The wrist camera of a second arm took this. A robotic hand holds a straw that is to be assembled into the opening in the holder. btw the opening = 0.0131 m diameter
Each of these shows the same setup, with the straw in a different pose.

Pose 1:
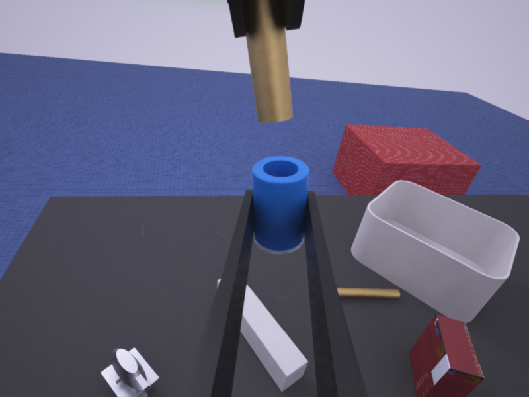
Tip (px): (275, 118)
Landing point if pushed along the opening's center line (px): (274, 184)

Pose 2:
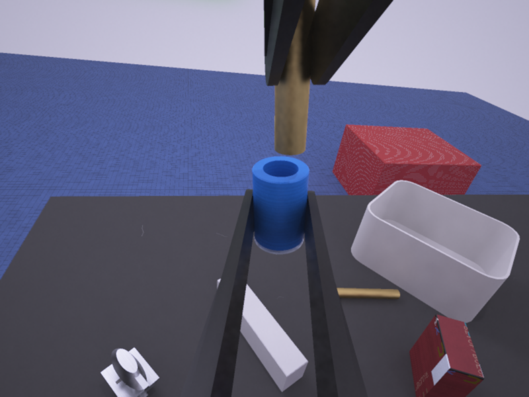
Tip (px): (289, 148)
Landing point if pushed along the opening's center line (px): (288, 172)

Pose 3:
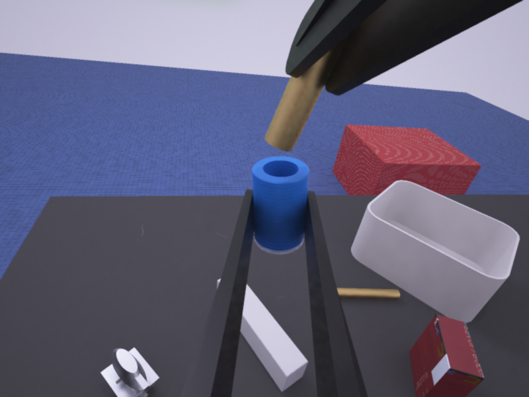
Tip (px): (278, 143)
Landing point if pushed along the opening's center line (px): (278, 170)

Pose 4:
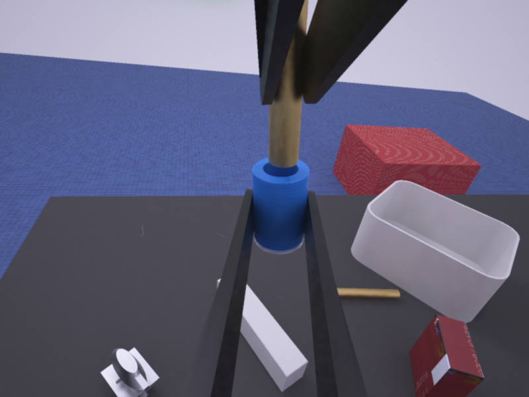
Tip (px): (283, 160)
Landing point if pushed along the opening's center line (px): (282, 168)

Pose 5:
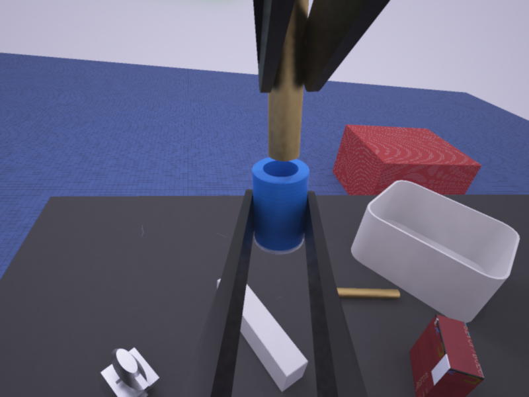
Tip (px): (283, 154)
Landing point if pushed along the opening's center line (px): (283, 174)

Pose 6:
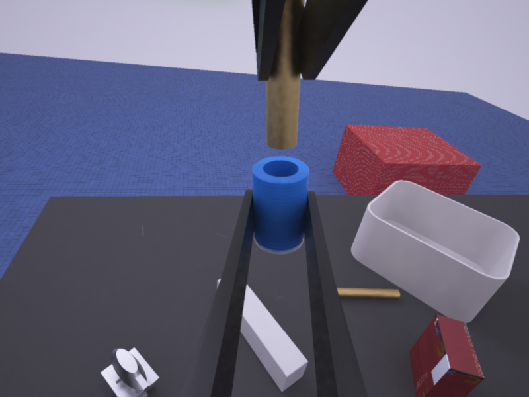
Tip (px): (281, 143)
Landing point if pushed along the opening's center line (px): (280, 168)

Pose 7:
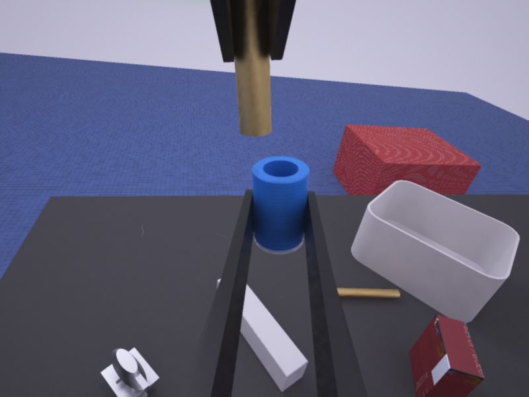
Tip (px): (255, 131)
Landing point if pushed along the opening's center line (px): (256, 171)

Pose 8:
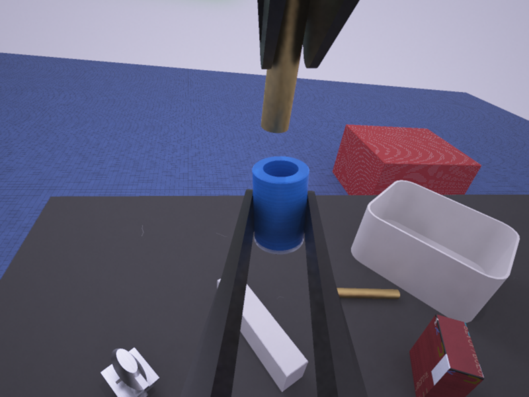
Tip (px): (274, 126)
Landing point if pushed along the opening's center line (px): (274, 153)
